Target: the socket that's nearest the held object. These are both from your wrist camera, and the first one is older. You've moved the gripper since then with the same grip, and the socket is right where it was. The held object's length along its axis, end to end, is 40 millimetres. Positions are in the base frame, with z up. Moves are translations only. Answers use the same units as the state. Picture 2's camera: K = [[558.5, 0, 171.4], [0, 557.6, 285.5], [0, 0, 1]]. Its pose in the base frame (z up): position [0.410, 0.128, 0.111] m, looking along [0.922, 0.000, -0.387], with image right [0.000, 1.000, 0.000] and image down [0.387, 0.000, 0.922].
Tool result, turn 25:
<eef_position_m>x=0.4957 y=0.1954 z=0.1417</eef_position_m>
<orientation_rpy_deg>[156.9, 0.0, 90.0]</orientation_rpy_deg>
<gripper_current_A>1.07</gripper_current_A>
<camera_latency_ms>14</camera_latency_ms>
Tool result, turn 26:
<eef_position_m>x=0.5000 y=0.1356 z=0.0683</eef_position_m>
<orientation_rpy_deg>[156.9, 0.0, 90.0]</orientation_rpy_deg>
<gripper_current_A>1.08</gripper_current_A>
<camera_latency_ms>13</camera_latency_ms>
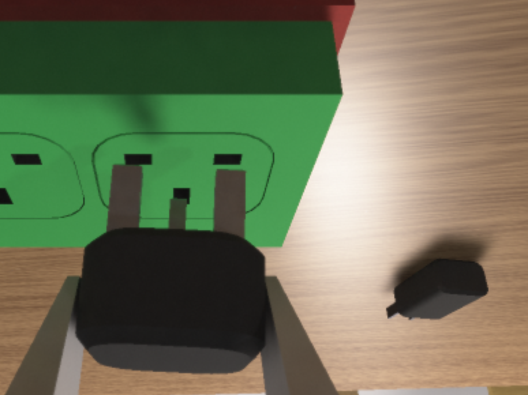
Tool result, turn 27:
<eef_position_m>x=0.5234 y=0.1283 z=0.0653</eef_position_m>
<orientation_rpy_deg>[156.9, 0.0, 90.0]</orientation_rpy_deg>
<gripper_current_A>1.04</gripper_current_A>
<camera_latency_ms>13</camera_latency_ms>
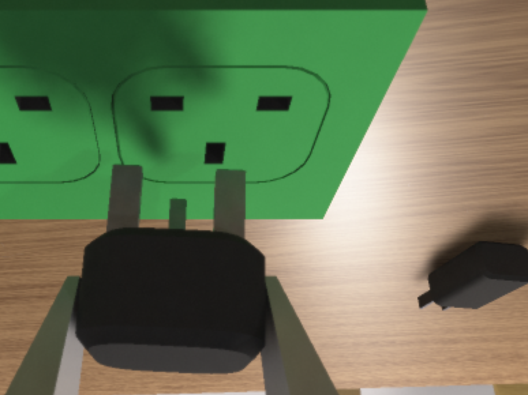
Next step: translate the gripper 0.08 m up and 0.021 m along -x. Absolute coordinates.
x=0.5024 y=0.1283 z=0.1453
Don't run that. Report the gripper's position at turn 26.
x=0.5000 y=0.1356 z=0.0683
